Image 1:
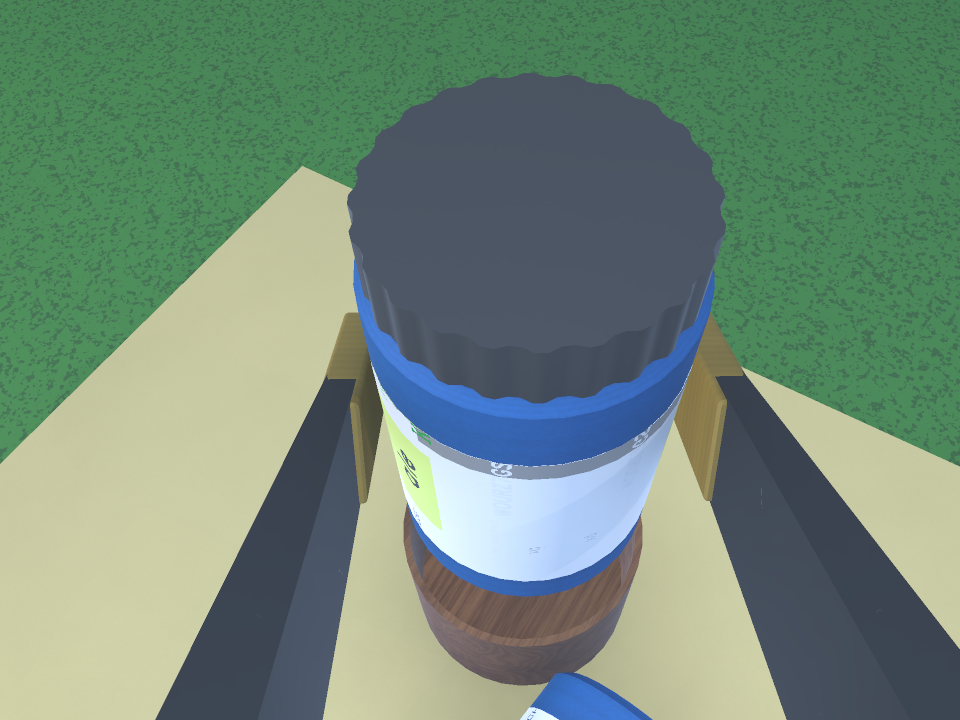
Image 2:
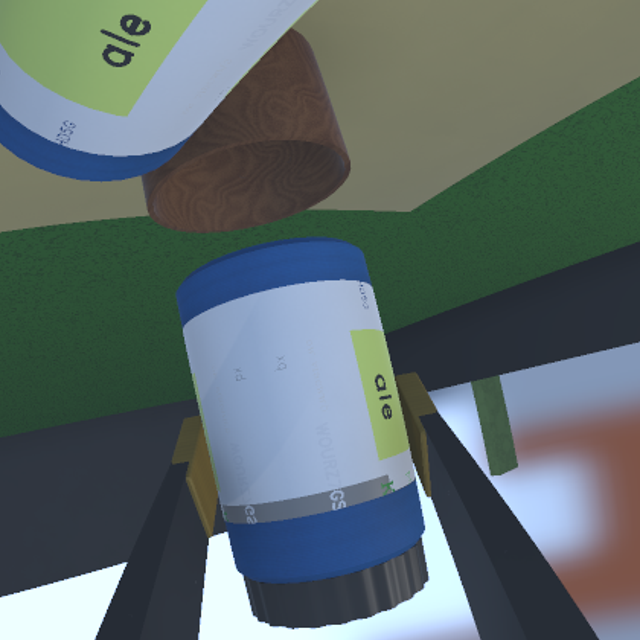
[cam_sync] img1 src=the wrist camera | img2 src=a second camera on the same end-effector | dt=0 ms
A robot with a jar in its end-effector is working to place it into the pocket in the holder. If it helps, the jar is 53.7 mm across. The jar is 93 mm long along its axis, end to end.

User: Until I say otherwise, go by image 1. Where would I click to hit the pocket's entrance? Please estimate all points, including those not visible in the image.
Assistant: x=522, y=524

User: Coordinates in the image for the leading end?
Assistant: x=524, y=482

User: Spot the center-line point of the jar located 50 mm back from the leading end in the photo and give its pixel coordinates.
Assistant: x=528, y=365

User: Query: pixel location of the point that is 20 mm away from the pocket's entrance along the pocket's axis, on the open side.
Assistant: x=522, y=492

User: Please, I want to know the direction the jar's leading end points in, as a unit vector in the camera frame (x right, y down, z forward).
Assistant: [0.03, 0.54, 0.84]

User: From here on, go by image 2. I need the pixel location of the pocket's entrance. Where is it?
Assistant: x=250, y=190

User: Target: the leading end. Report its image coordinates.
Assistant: x=268, y=271

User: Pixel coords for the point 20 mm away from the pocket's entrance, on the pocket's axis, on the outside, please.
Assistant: x=265, y=252

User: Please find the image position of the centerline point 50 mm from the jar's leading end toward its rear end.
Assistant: x=308, y=445

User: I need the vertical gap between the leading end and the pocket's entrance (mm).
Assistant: 26 mm

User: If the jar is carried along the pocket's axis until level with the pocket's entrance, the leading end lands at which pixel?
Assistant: x=248, y=190

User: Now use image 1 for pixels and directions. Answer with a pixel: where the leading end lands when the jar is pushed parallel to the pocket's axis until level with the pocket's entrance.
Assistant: x=523, y=525

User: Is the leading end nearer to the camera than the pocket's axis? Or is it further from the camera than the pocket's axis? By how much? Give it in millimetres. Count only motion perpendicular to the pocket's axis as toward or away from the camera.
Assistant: 0 mm

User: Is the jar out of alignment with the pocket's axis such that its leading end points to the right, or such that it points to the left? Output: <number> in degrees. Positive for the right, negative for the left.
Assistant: -1
